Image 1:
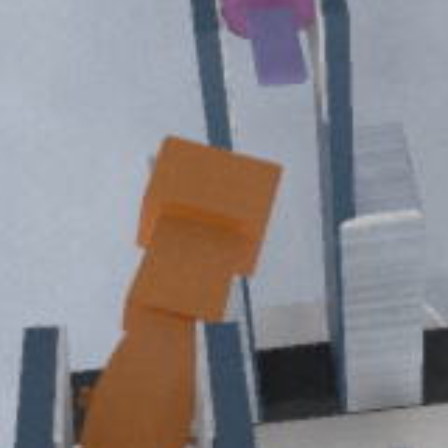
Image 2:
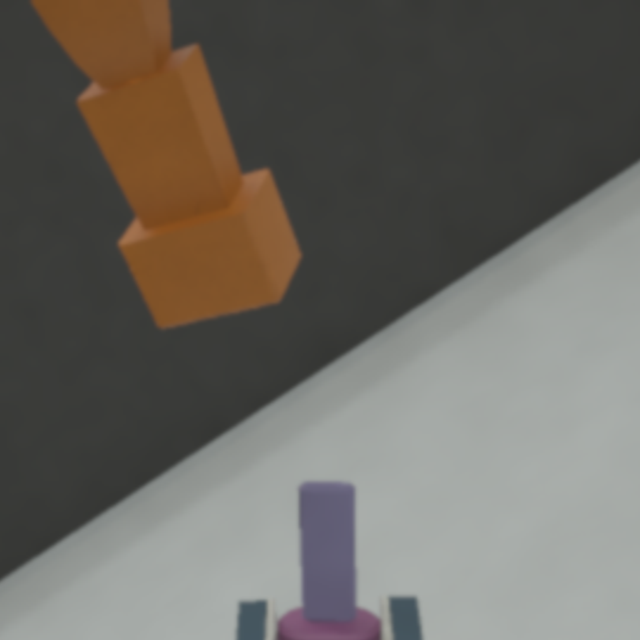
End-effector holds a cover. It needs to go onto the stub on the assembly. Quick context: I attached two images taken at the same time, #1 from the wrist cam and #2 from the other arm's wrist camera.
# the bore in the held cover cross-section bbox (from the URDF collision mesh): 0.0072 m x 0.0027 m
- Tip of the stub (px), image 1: (283, 80)
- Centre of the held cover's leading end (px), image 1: (218, 175)
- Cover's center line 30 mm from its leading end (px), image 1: (155, 375)
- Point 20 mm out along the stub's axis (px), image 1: (299, 166)
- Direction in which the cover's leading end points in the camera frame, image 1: [0.27, -0.81, 0.52]
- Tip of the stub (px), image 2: (326, 483)
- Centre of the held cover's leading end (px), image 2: (230, 293)
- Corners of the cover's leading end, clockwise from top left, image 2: (184, 284), (303, 255), (281, 302), (157, 330)
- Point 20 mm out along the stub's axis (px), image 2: (323, 308)
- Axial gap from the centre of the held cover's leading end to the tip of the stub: 22 mm
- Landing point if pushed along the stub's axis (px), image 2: (241, 480)
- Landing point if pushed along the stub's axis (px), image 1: (207, 81)
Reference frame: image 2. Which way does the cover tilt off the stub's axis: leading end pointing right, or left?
Right
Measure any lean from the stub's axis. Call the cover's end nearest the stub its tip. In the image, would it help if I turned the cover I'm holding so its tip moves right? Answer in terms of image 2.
No
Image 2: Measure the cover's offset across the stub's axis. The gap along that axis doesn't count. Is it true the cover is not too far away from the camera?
No
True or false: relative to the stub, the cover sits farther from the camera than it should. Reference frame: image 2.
True
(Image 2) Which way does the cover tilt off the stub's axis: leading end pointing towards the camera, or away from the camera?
Away
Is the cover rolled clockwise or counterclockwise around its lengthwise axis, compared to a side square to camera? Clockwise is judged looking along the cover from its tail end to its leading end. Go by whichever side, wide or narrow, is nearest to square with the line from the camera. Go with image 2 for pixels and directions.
Clockwise
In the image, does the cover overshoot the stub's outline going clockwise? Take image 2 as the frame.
Yes.
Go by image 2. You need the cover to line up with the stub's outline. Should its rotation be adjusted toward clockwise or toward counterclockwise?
It should be adjusted toward counterclockwise.
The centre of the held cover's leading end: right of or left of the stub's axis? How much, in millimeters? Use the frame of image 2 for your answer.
Left, 10 mm
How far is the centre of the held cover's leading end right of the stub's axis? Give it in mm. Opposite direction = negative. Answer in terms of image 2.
-10
